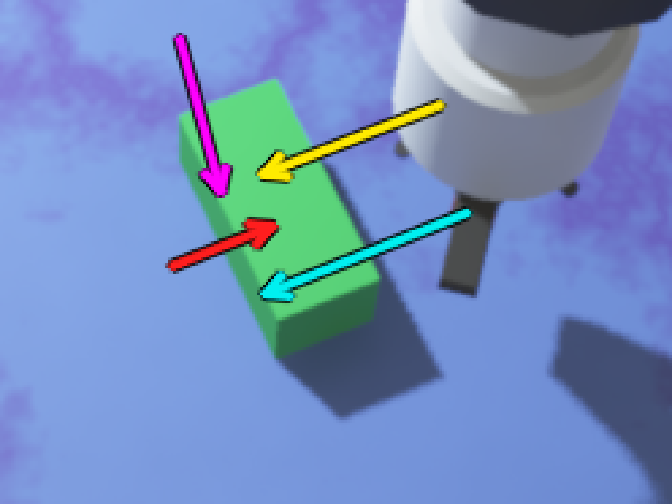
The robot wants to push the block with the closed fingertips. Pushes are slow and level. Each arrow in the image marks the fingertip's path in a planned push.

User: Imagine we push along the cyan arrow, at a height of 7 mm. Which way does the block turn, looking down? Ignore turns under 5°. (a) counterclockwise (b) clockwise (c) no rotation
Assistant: b
